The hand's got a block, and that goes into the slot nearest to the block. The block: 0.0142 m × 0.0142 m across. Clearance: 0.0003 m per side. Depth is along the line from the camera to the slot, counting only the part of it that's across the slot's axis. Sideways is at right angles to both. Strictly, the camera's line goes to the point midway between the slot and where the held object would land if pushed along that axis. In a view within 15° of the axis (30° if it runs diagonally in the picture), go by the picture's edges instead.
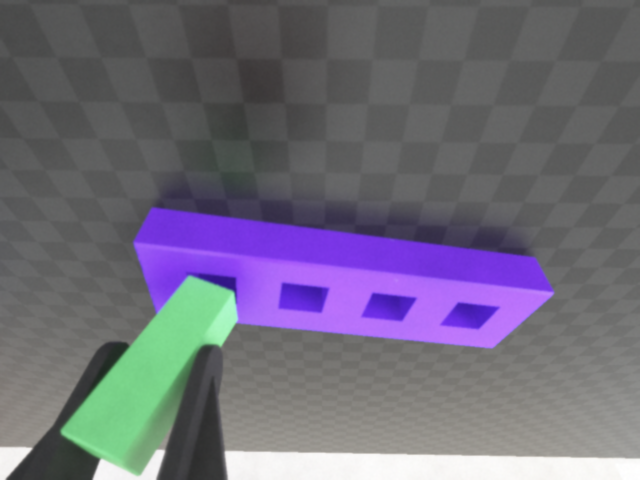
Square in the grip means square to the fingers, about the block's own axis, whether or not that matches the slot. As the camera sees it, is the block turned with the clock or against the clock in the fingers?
with

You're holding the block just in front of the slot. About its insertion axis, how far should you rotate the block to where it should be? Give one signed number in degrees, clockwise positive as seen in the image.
+4°

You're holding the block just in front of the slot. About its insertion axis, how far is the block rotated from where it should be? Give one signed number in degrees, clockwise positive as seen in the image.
-4°

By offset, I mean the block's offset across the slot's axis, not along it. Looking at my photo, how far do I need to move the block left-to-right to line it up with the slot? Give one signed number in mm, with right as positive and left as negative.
-1.3 mm

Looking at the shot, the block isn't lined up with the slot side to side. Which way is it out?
Right

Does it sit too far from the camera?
No.

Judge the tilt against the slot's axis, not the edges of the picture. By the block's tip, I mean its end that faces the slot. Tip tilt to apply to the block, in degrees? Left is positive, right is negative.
+18°

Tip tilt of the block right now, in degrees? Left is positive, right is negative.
-18°
